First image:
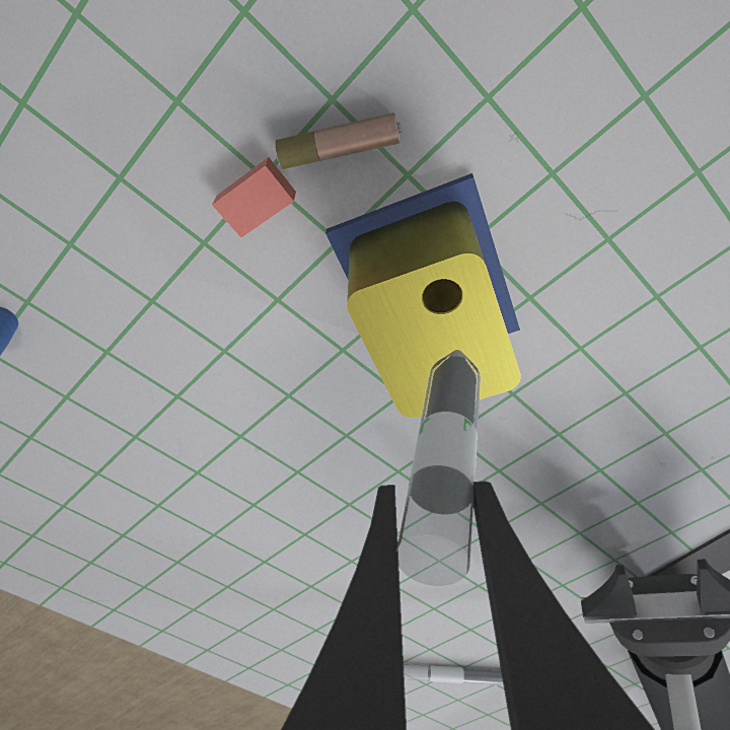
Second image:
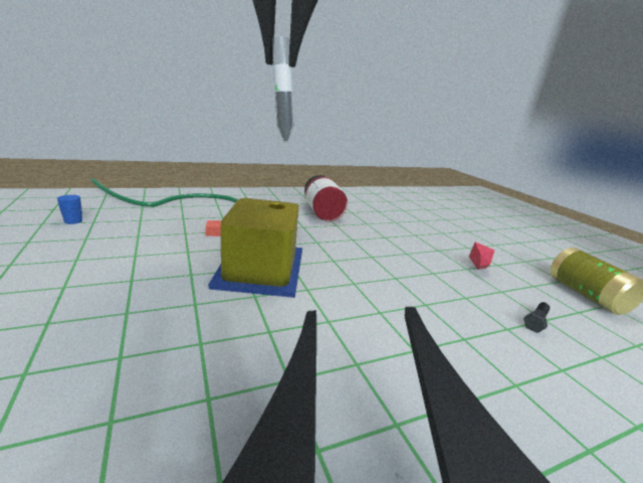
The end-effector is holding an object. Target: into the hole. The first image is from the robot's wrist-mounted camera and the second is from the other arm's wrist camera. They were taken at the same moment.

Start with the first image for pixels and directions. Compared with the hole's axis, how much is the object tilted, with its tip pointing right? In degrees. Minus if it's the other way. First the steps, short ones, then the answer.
Tip at (457, 354)
50 mm back along its center line: (442, 479)
If it were straight, that would be at (486, 500)
The difference has a component of 38.7 px left
At about 4.93 px/mm, that's 38.7 / 4.93 = 7.8 mm
Its back end leans asin(7.8 / 50) = 9° that way, so its tip points right
So: 9
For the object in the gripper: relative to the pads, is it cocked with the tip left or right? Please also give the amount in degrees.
10° right
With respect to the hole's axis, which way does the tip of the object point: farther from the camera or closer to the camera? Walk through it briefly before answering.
If it were straight, the object would be seen about 38° from end-on
It's seen about 31° from end-on
Its back end leans 38 - 31 = 7° closer to the camera, so its tip points farther from the camera
So: Farther
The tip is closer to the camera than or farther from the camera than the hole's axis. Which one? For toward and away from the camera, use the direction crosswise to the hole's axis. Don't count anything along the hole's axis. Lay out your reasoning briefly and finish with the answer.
The first image: tip at (457, 354), hole at (442, 297)
The second image: tip at (286, 142), hole at (277, 206)
Let g be the gap along the axis, d the offset away from the first image's camera, and s the offset to the right in the first image
s ≈ 1.3 mm
In the first image it looks 16.1 mm out along the axis: 0.53 g + 0.85 d = 16.1
In the second image it looks 49.4 mm out along the axis: 0.95 g - 0.31 d - 0.08 s = 49.4
Solving: g = 48.4 mm, d = -11.3 mm
So: Closer
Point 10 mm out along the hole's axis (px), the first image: (445, 312)
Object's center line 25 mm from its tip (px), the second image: (284, 107)
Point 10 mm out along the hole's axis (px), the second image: (277, 194)
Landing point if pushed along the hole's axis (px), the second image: (282, 202)
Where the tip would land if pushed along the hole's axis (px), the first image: (440, 268)
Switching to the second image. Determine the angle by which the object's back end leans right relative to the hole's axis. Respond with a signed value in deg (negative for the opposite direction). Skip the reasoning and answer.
-7
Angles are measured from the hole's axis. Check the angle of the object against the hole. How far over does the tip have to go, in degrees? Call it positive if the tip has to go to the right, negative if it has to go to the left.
-7°
